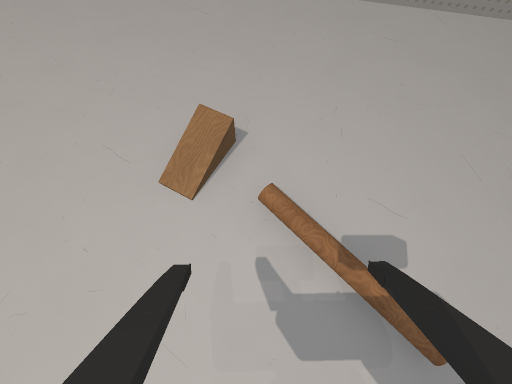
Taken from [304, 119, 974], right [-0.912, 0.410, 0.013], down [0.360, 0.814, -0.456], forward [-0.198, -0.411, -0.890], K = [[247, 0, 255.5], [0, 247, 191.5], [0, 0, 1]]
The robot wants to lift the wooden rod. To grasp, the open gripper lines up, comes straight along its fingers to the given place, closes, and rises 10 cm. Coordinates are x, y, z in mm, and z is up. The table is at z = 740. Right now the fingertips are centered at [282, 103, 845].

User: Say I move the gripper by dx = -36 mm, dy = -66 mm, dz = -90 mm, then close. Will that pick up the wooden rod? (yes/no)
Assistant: no
